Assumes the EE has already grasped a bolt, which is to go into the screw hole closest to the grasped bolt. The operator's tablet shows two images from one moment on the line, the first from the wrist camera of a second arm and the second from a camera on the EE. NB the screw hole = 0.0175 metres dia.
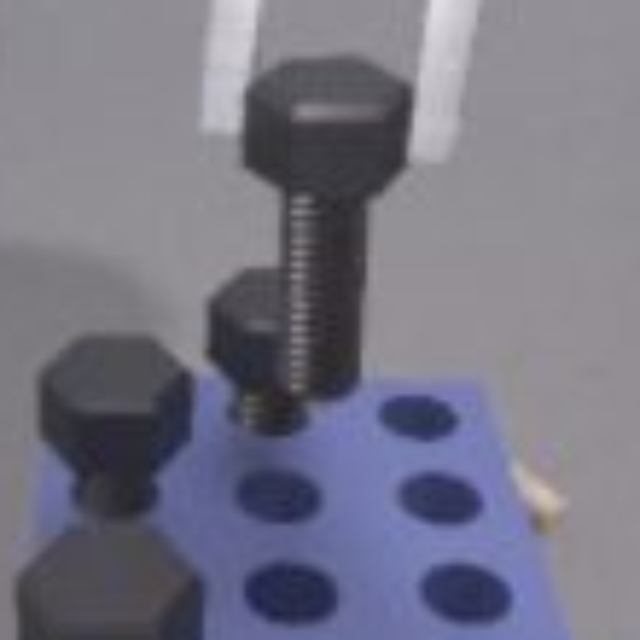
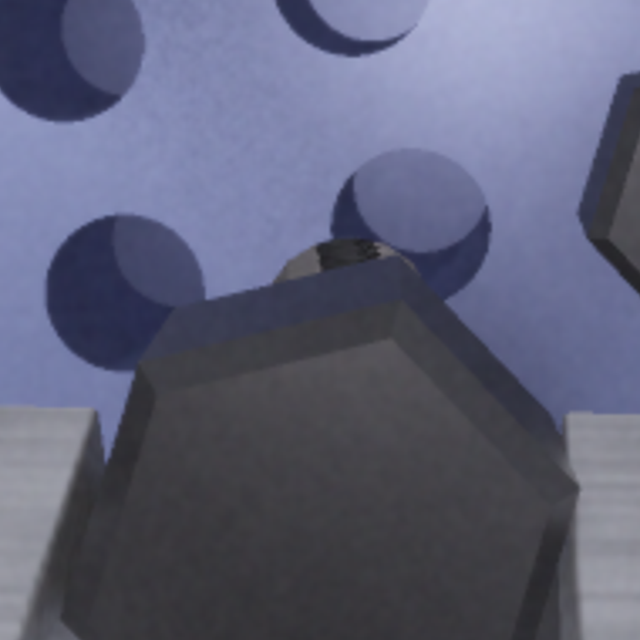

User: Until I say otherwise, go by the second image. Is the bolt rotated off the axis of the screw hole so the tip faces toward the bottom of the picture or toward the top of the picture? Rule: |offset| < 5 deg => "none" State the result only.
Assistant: none
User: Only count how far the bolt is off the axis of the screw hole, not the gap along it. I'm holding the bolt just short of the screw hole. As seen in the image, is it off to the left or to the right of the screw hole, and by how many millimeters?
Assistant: To the left, 4.7 mm
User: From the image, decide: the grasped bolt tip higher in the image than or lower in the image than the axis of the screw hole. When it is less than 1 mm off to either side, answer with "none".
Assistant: Lower
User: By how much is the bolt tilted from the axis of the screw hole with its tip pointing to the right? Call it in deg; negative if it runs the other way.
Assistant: -4
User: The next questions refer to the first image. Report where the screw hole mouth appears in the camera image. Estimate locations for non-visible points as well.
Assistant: [279, 496]
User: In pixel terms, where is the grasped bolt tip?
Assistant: [318, 381]
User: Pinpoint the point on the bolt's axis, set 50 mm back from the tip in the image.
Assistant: [327, 135]
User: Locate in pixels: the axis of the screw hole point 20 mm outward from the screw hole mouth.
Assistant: [288, 411]
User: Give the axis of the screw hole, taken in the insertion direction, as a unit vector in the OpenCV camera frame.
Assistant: [-0.09, 0.85, 0.53]
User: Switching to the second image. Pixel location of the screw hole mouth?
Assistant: [410, 228]
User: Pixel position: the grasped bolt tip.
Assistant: [348, 319]
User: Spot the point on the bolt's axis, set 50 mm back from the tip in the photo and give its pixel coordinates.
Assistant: [328, 500]
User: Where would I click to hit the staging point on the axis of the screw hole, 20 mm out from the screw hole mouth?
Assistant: [401, 265]
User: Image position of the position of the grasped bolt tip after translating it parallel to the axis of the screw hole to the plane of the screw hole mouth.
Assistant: [367, 264]
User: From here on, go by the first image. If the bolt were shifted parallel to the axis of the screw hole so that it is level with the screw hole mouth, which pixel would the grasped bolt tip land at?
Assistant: [306, 488]
